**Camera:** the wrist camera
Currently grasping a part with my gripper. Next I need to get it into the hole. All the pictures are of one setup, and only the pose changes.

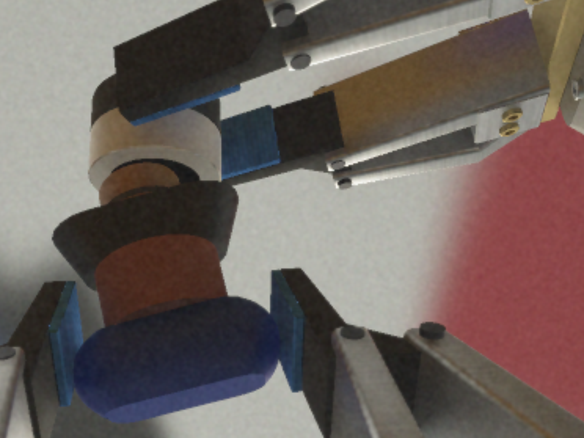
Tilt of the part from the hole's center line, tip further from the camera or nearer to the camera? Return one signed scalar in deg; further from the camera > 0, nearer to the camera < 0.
8

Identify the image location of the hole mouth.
(155, 181)

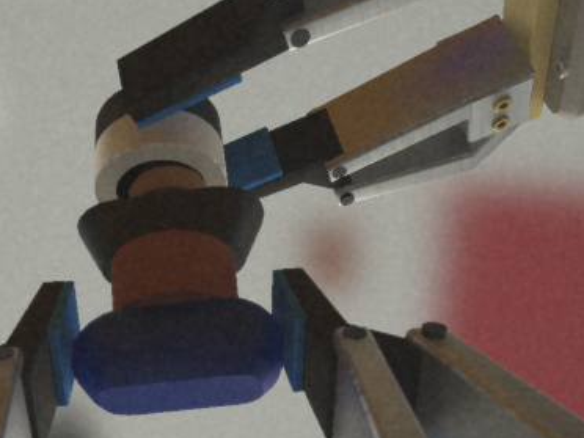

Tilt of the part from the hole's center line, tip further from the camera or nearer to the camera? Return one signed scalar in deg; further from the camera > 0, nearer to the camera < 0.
-1

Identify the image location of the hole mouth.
(161, 191)

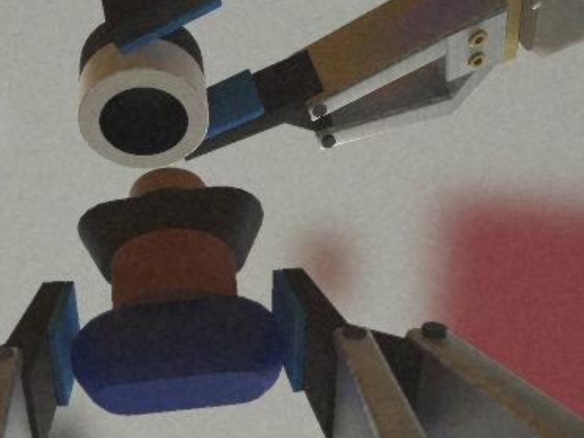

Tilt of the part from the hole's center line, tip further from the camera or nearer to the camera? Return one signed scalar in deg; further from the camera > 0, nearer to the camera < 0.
0

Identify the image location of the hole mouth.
(144, 123)

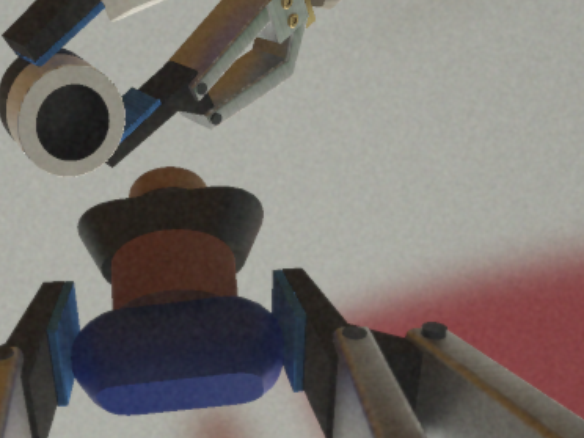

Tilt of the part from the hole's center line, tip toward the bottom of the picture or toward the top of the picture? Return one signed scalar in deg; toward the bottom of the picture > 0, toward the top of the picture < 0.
-23

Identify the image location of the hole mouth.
(73, 124)

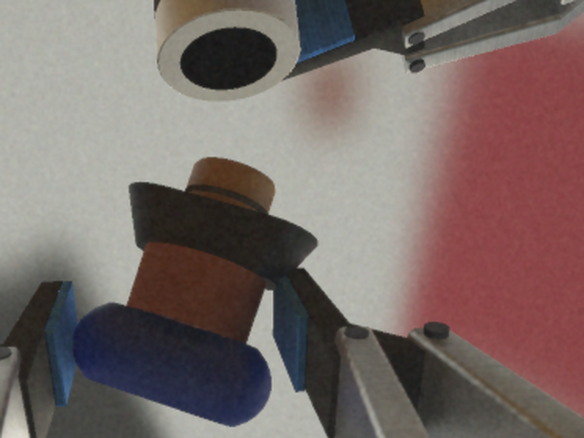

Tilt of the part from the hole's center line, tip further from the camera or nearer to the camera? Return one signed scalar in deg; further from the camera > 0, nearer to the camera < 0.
-5

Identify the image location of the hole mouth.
(228, 61)

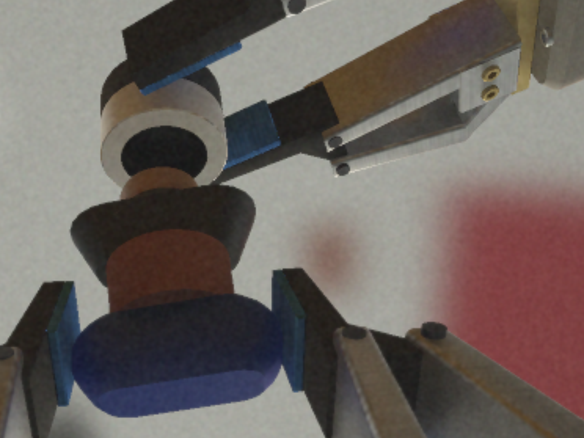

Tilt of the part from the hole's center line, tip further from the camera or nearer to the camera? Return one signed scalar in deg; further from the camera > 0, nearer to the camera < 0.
0

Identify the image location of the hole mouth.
(164, 158)

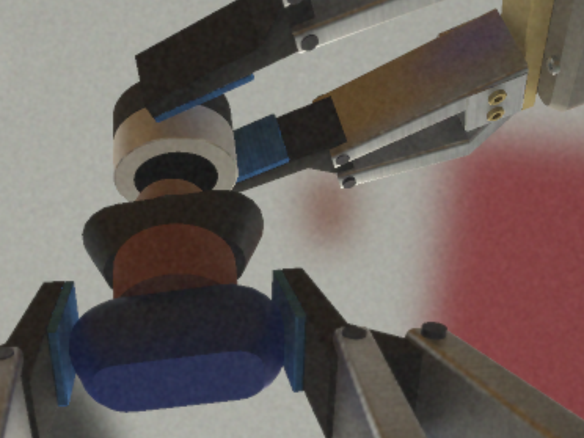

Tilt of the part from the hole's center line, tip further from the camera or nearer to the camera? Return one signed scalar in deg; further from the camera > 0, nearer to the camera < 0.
16

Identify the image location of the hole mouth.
(176, 179)

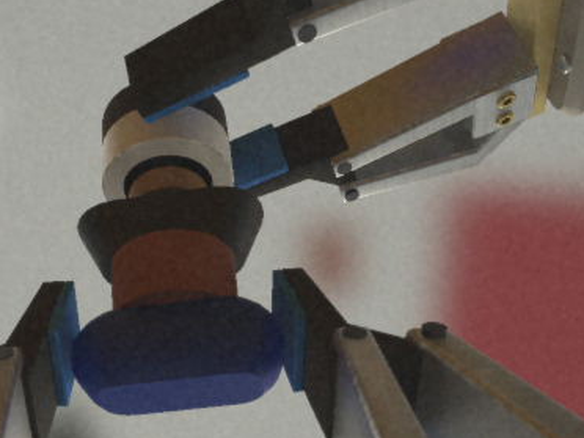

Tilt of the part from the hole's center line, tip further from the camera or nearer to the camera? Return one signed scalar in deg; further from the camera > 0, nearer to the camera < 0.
0

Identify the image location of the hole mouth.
(168, 187)
